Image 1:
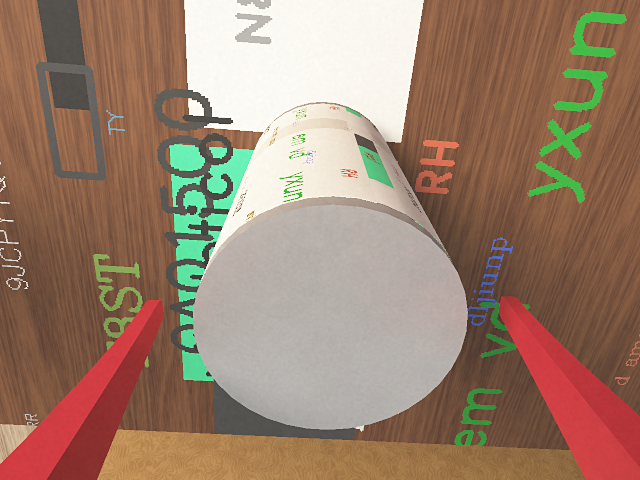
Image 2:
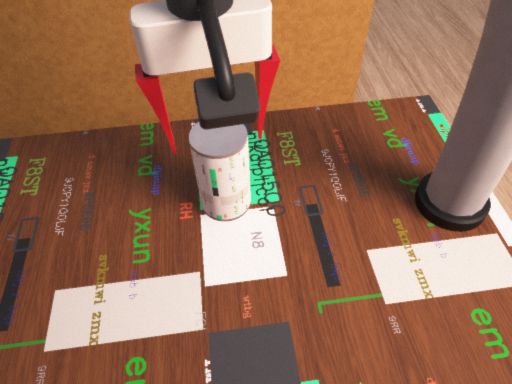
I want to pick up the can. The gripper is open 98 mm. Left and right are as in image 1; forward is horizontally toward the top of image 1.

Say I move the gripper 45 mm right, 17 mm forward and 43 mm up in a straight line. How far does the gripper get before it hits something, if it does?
About 22 mm
